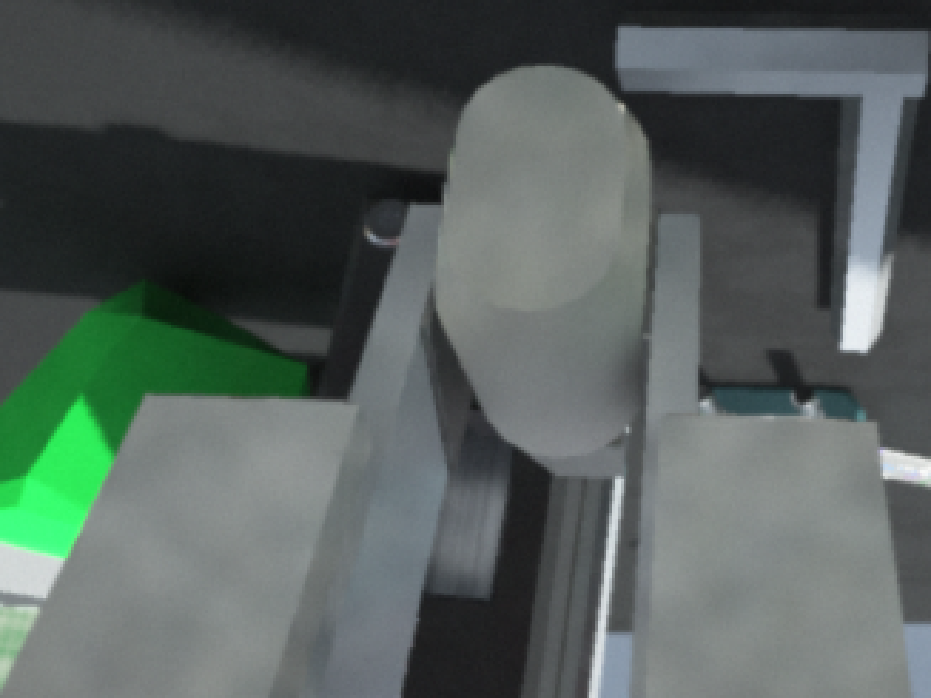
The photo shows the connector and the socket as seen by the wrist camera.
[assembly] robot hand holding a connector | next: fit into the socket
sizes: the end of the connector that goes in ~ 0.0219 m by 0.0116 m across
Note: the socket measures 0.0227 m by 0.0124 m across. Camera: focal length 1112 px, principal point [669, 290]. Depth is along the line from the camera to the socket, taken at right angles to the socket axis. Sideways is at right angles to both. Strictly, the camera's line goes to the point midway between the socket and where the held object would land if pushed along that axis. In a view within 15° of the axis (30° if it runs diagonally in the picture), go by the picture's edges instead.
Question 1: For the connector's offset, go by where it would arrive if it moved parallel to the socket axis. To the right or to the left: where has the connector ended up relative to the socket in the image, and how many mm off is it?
To the right, 18.1 mm
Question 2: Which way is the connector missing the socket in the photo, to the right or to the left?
It's missing it to the right.
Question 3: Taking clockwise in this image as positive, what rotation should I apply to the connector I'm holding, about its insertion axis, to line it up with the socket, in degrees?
+4°
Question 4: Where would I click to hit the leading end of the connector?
[575, 371]
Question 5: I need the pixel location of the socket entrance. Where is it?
[454, 499]
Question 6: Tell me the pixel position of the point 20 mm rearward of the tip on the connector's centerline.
[560, 296]
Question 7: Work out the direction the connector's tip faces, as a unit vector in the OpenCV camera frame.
[-0.01, 0.39, 0.92]
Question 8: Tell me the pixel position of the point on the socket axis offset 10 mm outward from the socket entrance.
[438, 480]
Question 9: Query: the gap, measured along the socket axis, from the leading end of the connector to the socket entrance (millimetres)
26.6
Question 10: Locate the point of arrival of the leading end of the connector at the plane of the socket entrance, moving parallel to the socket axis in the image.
[591, 439]
